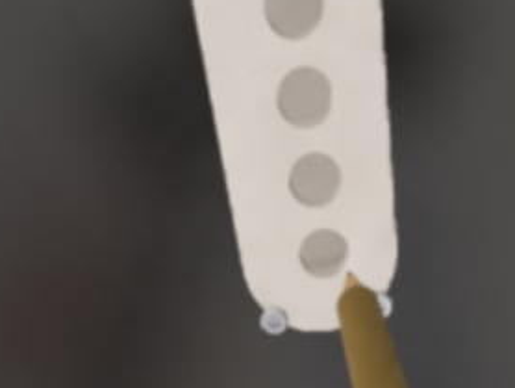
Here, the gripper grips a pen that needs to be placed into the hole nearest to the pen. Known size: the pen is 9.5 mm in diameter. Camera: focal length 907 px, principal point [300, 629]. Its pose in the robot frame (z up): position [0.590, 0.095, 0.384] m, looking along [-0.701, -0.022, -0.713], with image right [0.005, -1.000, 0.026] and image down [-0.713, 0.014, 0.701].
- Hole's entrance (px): [324, 254]
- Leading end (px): [348, 272]
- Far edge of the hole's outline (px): [327, 278]
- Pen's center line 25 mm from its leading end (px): [359, 311]
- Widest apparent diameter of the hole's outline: 51 px
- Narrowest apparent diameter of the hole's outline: 49 px
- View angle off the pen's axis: 19 degrees
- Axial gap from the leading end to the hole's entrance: 8 mm
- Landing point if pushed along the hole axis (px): [346, 258]
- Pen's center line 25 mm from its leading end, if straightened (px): [356, 321]

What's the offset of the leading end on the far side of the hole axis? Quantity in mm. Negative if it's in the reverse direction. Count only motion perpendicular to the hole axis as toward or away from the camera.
2

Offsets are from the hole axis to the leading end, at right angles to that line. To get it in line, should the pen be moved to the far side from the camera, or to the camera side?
To the camera side, 2 mm.

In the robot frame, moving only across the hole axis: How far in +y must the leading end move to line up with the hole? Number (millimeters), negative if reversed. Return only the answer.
5

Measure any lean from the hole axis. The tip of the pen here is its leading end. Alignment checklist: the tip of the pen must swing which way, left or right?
right

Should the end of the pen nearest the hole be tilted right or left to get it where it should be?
right

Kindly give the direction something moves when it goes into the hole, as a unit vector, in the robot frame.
[0.00, 0.00, -1.00]

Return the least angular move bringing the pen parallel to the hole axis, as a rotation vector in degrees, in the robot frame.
[-1, -5, 0]

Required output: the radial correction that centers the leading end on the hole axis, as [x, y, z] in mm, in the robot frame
[1.0, 5.4, 0.0]

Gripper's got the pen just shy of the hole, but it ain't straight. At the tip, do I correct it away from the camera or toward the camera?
Toward

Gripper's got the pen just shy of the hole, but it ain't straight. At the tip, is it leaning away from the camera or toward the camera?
Away
